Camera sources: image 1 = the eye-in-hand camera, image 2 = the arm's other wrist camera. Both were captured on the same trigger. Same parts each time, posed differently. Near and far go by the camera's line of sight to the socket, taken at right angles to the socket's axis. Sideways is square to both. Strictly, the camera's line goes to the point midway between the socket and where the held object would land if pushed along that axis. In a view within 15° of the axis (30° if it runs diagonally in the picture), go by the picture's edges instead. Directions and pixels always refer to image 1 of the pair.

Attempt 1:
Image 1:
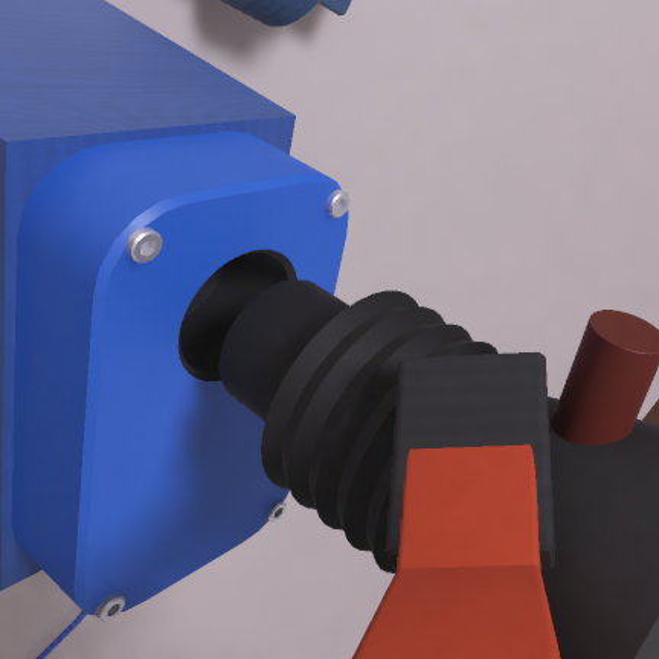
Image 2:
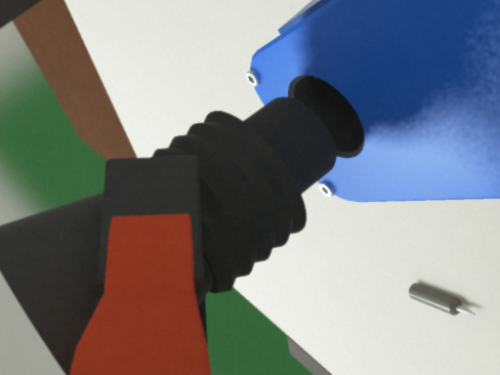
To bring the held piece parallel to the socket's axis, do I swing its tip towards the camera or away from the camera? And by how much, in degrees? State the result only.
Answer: 0°

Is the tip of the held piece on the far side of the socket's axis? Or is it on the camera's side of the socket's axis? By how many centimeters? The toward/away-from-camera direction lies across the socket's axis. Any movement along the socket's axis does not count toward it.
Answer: 0.0 cm
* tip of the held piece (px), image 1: (272, 337)
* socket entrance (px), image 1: (241, 316)
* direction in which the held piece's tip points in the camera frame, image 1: [-0.79, -0.45, 0.42]
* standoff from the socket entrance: 0.7 cm

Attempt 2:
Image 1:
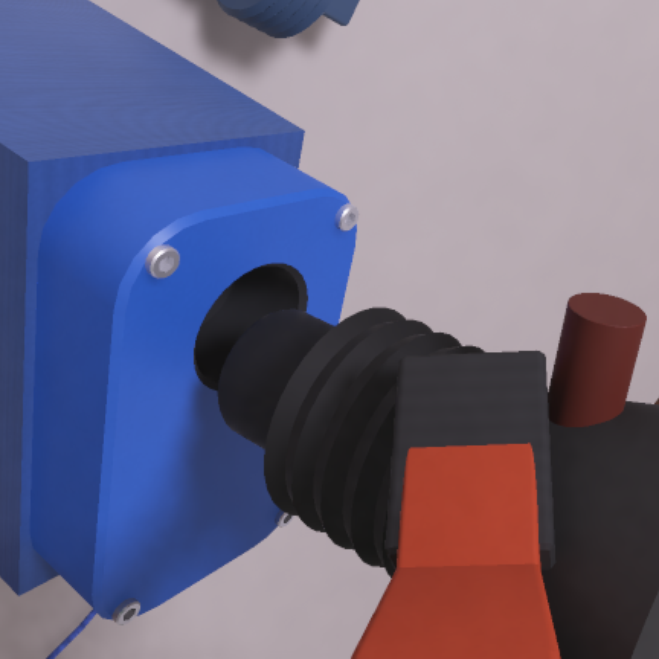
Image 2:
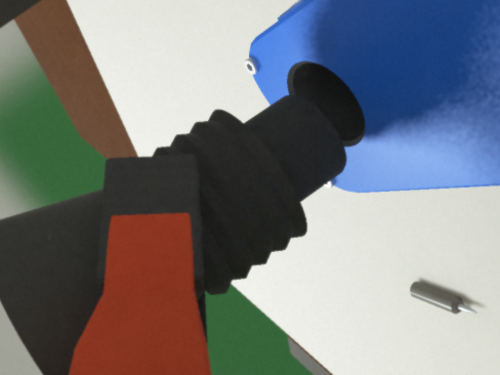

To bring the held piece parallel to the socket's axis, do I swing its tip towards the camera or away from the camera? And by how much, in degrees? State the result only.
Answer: 4° towards

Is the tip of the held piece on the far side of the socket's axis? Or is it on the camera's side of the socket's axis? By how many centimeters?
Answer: 0.1 cm to the camera's side
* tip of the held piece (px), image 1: (268, 370)
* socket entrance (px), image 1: (254, 328)
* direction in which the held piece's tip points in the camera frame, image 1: [-0.83, -0.33, 0.45]
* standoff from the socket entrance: 0.7 cm

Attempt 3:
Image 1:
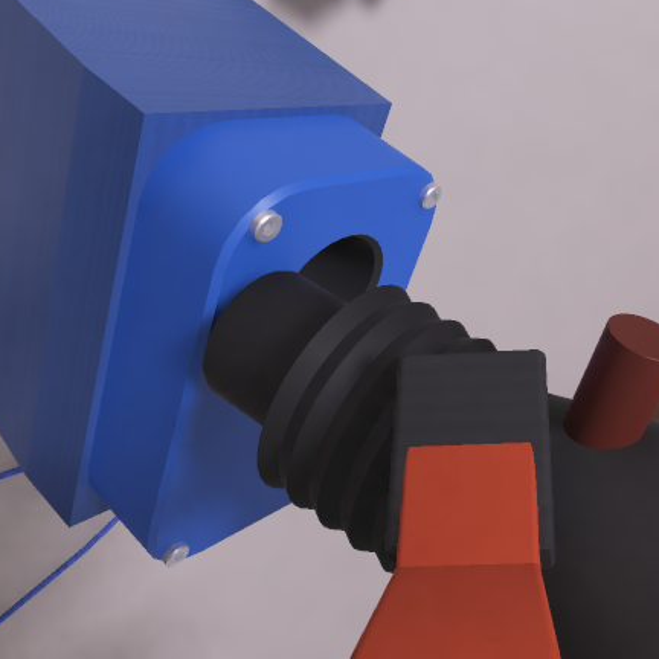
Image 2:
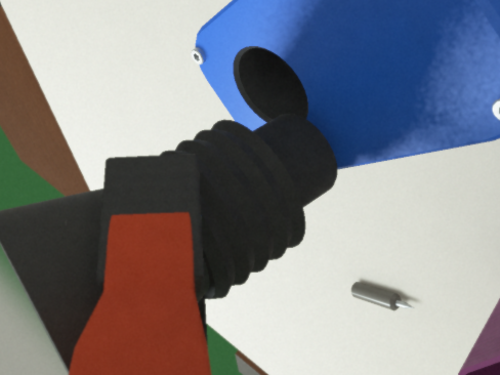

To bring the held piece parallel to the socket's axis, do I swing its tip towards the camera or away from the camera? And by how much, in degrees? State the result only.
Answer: 3° away

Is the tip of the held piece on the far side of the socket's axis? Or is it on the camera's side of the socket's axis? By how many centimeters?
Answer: 1.2 cm to the camera's side
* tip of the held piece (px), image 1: (255, 330)
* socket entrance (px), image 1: (331, 295)
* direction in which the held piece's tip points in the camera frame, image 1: [-0.83, -0.47, 0.31]
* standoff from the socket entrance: 0.2 cm
